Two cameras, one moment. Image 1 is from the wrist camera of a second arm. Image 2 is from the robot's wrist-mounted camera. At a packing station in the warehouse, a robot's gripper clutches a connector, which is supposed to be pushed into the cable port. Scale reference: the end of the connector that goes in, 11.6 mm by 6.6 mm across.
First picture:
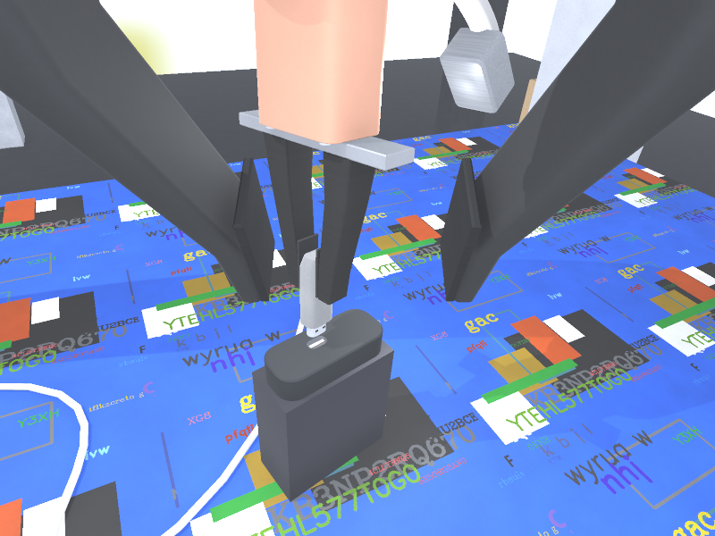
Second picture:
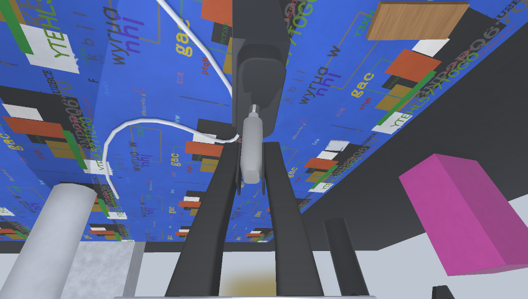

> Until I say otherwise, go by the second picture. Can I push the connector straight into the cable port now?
No. Tilt the connector's tail end 5° right and 5° away from the camera, pivoting on its tip. Twist it 7° clockwise, as seen from its tail end. Move the connector 0.7 mm right. Then slide it straight in.
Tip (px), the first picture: (316, 331)
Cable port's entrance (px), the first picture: (316, 342)
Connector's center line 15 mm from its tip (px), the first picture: (316, 308)
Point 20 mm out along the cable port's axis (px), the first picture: (317, 314)
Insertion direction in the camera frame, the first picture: [-0.05, 0.81, 0.58]
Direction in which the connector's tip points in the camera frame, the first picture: [-0.05, 0.87, 0.48]
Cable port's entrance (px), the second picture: (254, 110)
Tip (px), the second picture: (253, 118)
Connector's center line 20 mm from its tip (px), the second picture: (252, 140)
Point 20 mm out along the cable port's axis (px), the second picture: (256, 132)
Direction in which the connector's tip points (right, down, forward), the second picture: [0.00, -0.75, 0.66]
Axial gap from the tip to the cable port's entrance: 7.3 mm
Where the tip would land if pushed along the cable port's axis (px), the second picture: (253, 110)
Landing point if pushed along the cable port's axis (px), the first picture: (316, 341)
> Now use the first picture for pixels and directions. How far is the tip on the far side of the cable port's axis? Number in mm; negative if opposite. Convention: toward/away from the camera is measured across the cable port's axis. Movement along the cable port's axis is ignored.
+0.6
